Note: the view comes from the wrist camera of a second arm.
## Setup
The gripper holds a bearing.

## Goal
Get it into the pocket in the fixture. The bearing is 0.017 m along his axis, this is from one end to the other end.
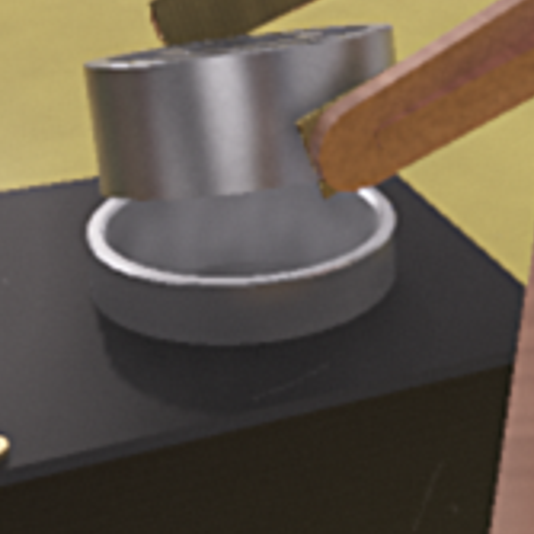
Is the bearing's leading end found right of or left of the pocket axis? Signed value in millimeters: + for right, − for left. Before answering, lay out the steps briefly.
Lower end at (258, 168), pocket at (244, 218)
Gap along the axis ≈ 18.4 mm
Pushed straight in, it lands at (261, 291)
Its miss has a component of 14.9 px right
Scale that way ≈ 7.02 px/mm
Offset = 14.9 / 7.02 = 2.1 mm
Final answer: 2.1

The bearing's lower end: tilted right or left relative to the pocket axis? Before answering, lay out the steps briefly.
Lower end at (258, 168)
10 mm back along its center line: (248, 95)
If it were straight, that would be at (256, 98)
The difference has a component of 8.1 px left
At about 7.66 px/mm, that's 8.1 / 7.66 = 1.1 mm
Its top leans asin(1.1 / 10) = 6° that way, so its lower end points right
Final answer: Right

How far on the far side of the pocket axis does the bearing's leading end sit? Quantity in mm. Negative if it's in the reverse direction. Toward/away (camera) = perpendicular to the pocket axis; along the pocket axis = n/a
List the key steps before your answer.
Lower end at (258, 168), pocket at (244, 218)
Gap along the axis ≈ 18.4 mm
Pushed straight in, it lands at (261, 291)
Its miss has a component of 73.7 px towards the camera
Scale that way ≈ 2.88 px/mm
Offset = 73.7 / 2.88 = 25.6 mm
Final answer: -25.6

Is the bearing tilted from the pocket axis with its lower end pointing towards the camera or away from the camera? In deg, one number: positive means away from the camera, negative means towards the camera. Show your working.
If it were straight, the bearing would be seen about 68° from end-on
It's seen about 82° from end-on
Its top leans 82 - 68 = 14° away from the camera, so its lower end points towards the camera
Final answer: -14
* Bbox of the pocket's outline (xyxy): [104, 168, 379, 276]
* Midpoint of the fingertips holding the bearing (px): (231, 94)
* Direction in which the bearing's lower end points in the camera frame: [0.11, 0.99, 0.10]
